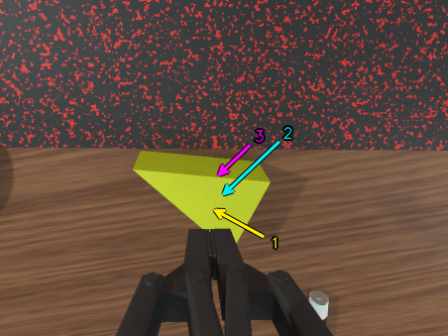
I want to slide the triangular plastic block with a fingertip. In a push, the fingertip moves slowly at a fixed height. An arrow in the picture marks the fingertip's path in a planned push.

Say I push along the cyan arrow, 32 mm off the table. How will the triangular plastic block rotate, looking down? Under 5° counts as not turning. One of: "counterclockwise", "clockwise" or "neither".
clockwise
